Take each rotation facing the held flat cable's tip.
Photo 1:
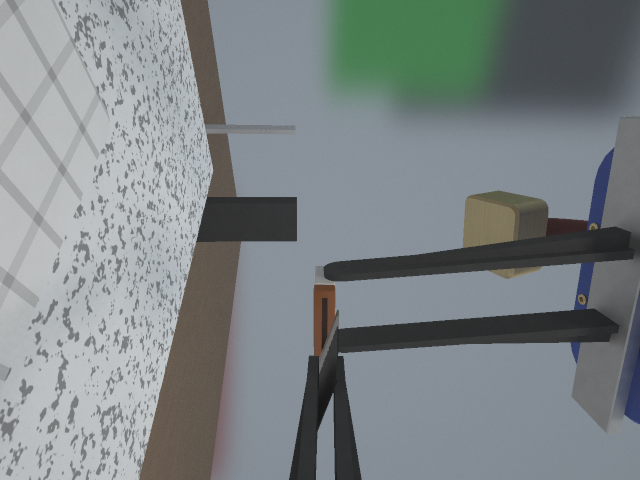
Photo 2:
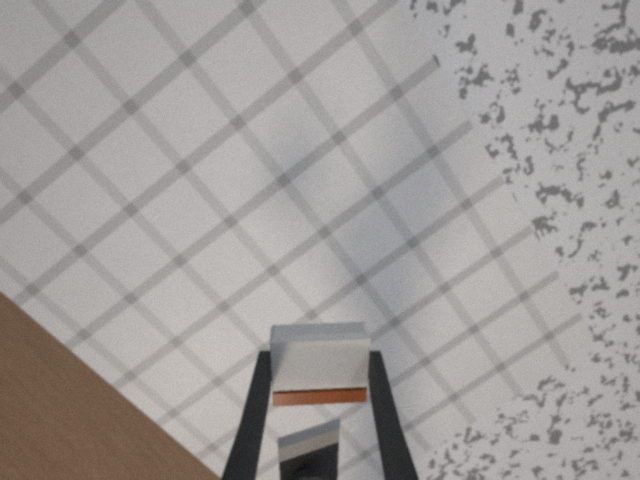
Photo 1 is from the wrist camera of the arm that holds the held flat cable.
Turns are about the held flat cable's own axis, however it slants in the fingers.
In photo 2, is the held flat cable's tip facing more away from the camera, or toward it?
Toward
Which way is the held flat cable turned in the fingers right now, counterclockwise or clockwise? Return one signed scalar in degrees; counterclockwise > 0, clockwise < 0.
17
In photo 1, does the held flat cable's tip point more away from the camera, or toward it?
Away
